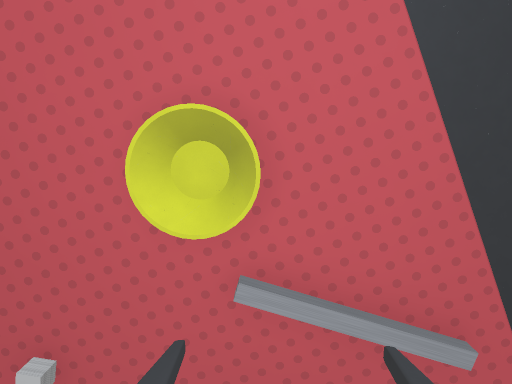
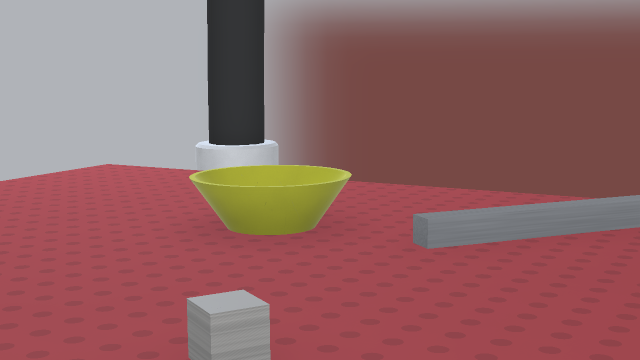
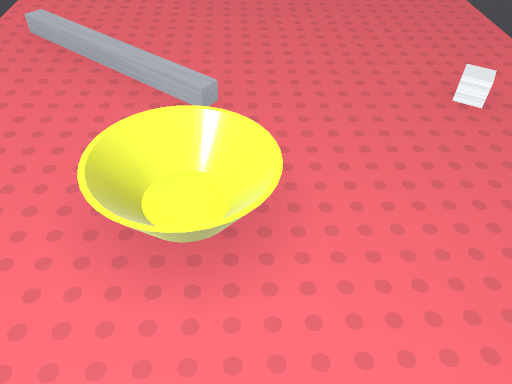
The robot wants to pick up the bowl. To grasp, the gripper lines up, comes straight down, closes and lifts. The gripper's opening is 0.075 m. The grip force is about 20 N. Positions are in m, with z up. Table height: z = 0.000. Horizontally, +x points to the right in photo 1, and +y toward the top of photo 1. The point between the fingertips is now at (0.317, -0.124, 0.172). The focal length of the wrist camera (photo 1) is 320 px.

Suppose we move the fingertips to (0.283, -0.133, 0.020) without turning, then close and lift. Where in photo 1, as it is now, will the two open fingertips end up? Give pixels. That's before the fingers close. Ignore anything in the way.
(188, 245) and (275, 248)

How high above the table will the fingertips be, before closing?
0.020 m

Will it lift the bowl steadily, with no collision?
No

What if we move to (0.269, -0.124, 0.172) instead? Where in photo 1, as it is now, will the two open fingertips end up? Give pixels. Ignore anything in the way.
(62, 345) and (257, 351)
